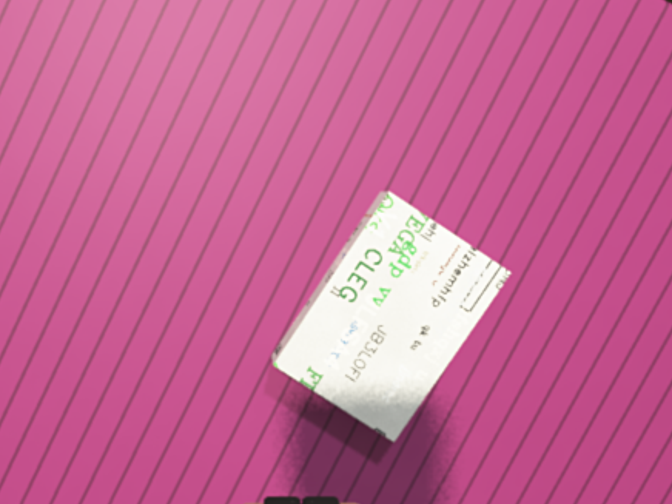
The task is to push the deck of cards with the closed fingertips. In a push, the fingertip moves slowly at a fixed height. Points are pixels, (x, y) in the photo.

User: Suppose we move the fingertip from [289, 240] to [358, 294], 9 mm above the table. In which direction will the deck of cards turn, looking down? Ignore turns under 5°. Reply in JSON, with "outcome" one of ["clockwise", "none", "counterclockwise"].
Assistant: {"outcome": "none"}
